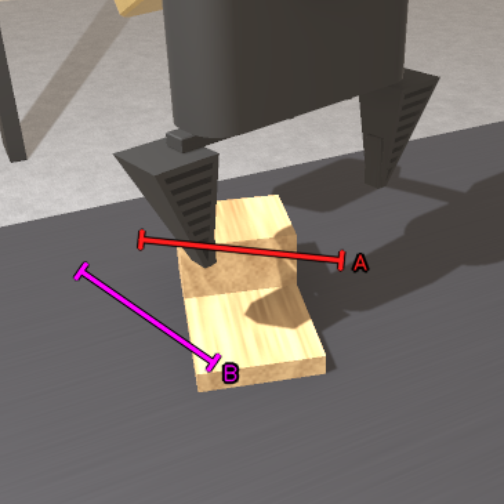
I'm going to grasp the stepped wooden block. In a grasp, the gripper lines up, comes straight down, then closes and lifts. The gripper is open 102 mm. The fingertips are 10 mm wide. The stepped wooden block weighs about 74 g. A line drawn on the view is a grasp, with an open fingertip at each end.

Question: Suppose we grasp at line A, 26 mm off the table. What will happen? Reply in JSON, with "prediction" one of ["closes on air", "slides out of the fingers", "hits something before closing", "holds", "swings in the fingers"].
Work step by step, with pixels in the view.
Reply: Open fingertips: (141, 239) and (341, 260)
Way in: clear.
The fingers overlap it by 12 mm from their tips.
Width at the pads: 62 mm
Once gripped, the pads press on it about 10° from head-on.
Weight: about 74 g
Center of mass: (237, 271), 4 mm horizontally from the middle of where it's gripped
The pads can hold that.
Answer: {"prediction": "holds"}
